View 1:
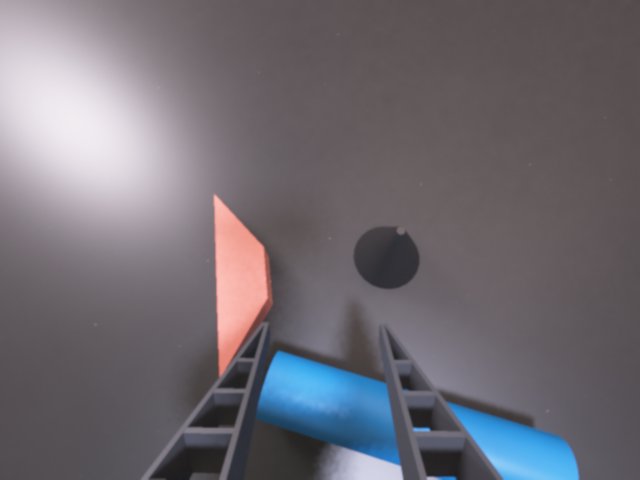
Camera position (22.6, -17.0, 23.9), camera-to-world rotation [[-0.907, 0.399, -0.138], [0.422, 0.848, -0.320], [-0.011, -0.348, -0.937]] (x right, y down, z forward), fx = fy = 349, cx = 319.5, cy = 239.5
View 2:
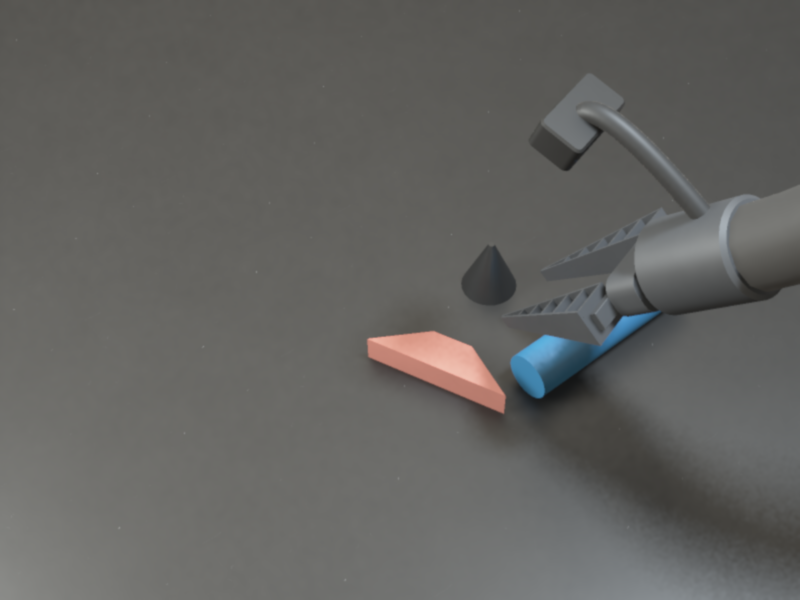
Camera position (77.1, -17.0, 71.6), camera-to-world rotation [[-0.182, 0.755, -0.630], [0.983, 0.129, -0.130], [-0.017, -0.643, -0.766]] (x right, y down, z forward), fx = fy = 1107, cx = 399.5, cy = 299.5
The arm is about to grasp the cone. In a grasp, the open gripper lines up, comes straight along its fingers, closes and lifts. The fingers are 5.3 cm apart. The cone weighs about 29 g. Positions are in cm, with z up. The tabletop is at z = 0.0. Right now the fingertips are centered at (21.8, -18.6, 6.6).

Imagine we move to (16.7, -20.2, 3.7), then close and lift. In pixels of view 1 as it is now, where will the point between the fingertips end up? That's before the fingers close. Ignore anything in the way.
(390, 272)

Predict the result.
The fingers miss it, and close on air.
